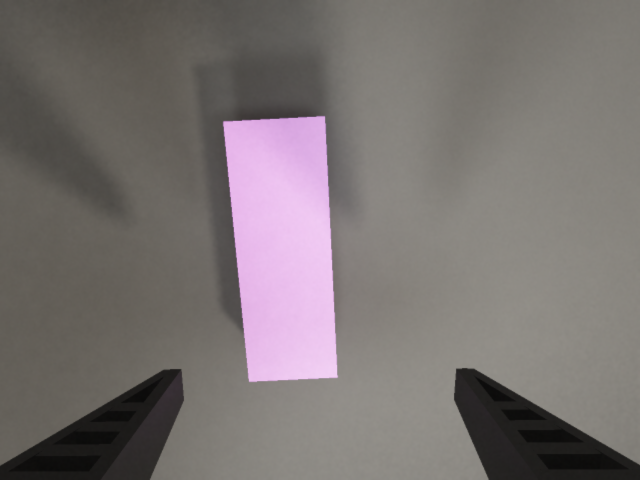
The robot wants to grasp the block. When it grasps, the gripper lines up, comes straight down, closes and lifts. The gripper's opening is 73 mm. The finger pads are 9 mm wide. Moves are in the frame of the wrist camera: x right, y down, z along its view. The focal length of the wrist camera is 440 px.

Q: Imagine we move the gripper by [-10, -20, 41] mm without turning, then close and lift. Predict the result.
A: It's held firmly, and lifts cleanly.

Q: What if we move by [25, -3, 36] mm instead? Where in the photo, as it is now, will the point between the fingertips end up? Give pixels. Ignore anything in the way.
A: [390, 341]

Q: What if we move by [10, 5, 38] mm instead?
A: [346, 362]

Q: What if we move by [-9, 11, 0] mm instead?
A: [284, 425]
